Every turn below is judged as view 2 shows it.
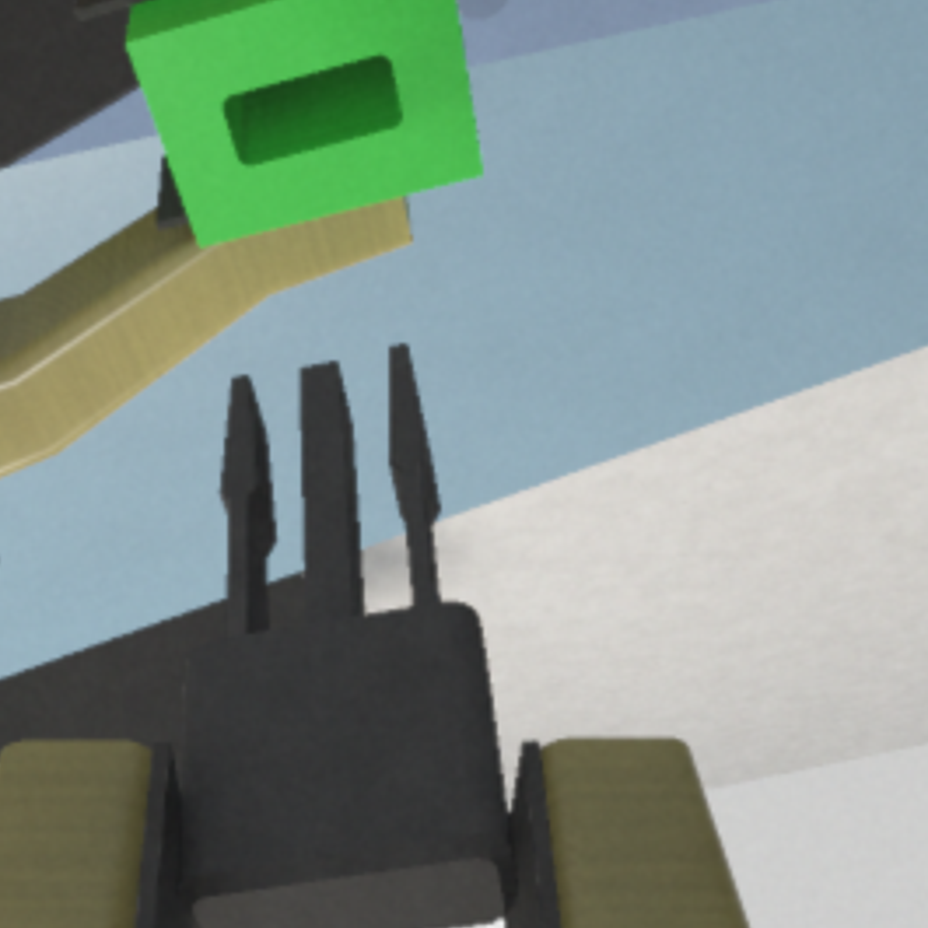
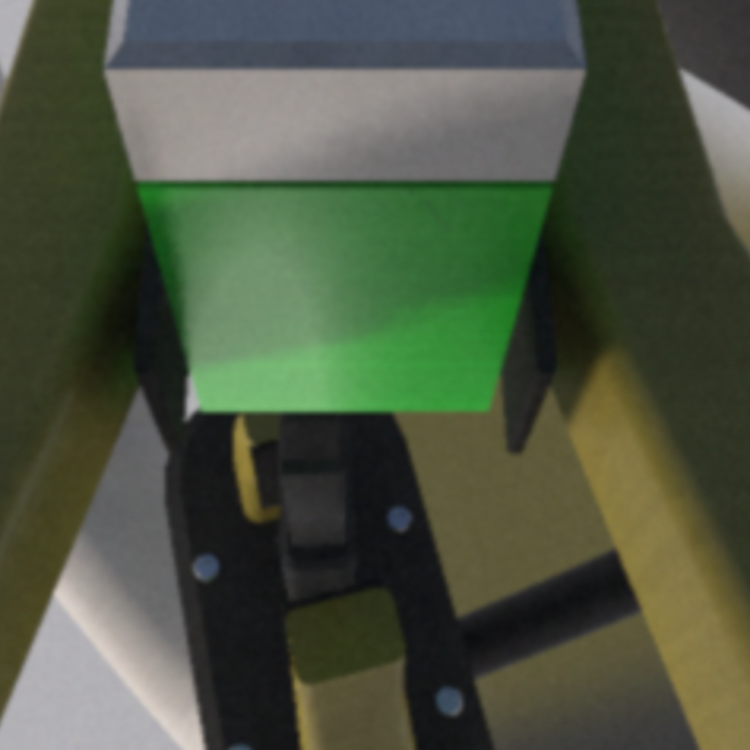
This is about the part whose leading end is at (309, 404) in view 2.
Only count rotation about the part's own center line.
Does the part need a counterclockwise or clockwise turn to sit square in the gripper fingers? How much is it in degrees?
counterclockwise, 11.2°
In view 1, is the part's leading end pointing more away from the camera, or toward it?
away
